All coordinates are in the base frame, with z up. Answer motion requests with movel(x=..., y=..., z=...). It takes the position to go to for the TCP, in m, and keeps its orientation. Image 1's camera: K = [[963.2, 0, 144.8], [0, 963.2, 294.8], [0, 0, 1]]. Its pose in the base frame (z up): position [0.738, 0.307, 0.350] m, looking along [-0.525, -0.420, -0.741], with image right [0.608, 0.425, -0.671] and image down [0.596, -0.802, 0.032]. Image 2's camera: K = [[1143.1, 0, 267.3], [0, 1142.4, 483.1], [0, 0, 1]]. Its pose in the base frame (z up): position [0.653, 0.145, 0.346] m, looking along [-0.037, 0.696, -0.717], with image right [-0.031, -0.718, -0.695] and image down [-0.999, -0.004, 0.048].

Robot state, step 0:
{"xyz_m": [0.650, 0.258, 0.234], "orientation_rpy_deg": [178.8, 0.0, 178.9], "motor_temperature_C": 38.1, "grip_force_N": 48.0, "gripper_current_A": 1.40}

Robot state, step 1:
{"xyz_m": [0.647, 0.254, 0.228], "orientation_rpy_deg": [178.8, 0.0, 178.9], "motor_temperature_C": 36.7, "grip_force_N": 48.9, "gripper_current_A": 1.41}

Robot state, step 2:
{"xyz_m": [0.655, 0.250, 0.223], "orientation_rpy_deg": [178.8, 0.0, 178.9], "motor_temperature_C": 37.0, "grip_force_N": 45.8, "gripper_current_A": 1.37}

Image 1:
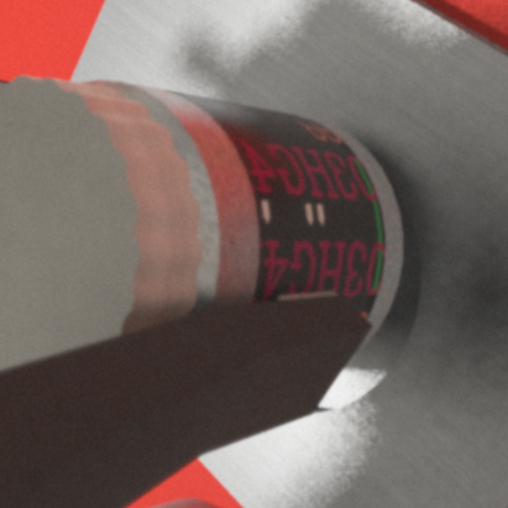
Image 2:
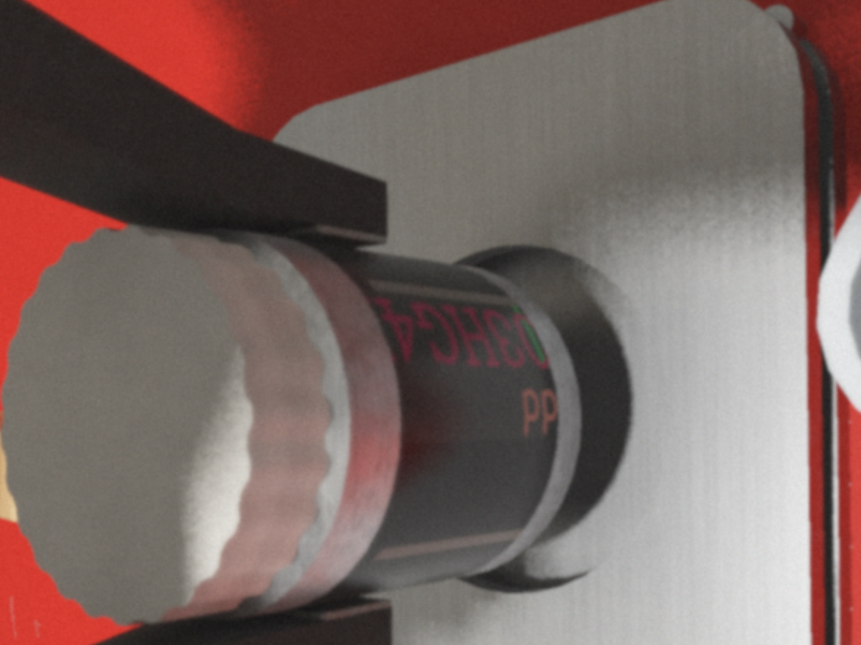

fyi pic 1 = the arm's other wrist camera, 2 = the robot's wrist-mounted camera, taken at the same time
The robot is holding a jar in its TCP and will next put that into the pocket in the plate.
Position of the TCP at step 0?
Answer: [0.650, 0.258, 0.234]
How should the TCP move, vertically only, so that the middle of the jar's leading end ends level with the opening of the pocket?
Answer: movel(x=0.655, y=0.250, z=0.217)
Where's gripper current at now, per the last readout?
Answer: 1.37 A
